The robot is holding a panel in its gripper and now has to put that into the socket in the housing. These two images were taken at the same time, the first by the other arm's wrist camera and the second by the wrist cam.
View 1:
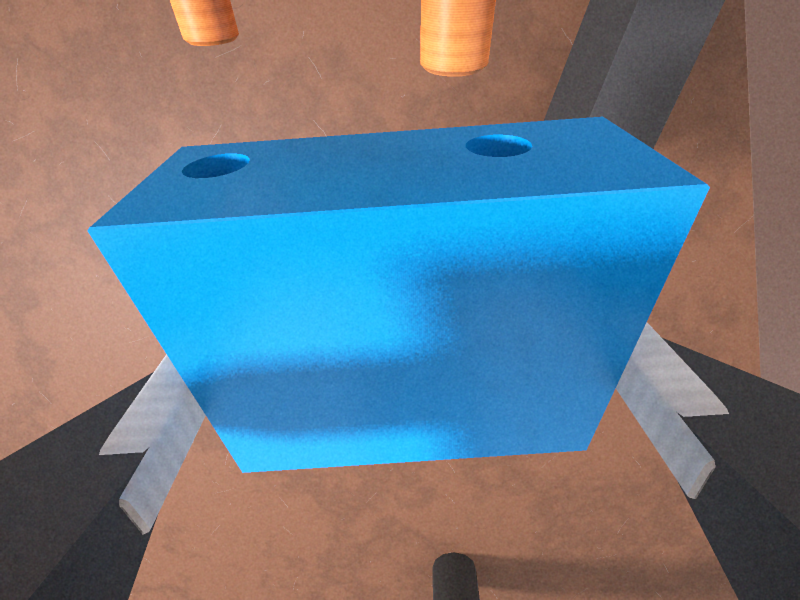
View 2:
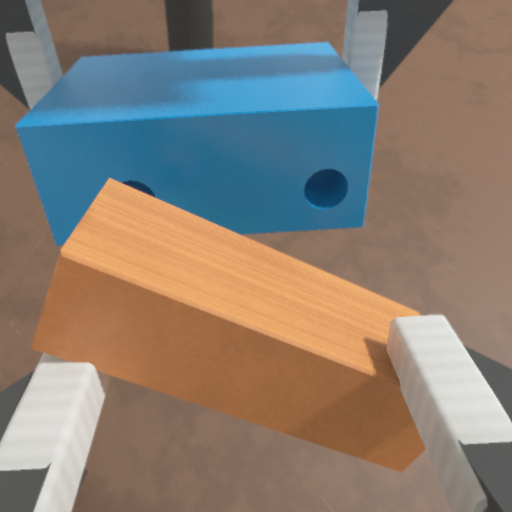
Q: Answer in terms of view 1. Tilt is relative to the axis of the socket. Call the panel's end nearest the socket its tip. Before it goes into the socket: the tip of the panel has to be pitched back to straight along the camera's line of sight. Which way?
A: Toward the lens
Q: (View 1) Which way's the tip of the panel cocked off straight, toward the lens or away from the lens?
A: Away
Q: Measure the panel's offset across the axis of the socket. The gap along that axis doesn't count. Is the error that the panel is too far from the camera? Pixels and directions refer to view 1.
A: Yes
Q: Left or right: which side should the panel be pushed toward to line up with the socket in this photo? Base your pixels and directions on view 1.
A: right
